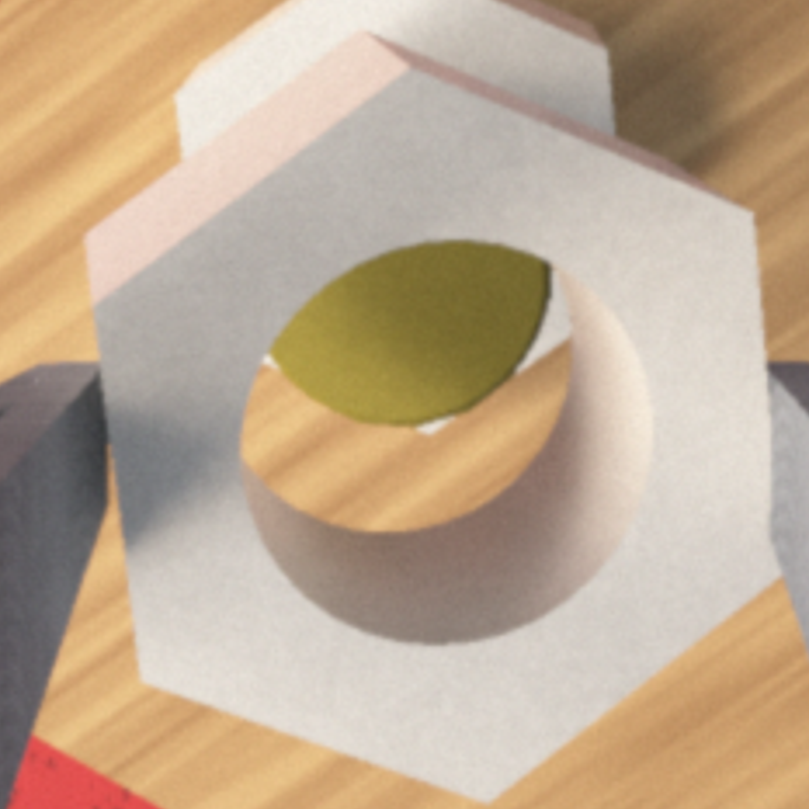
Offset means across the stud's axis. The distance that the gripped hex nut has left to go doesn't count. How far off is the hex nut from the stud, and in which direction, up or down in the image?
1.1 mm down

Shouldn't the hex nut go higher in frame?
Yes

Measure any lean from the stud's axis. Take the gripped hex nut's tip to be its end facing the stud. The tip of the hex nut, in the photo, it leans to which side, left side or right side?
left

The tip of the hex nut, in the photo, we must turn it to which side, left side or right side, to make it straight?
right

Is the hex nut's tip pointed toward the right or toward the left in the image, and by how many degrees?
Toward the left, 10°
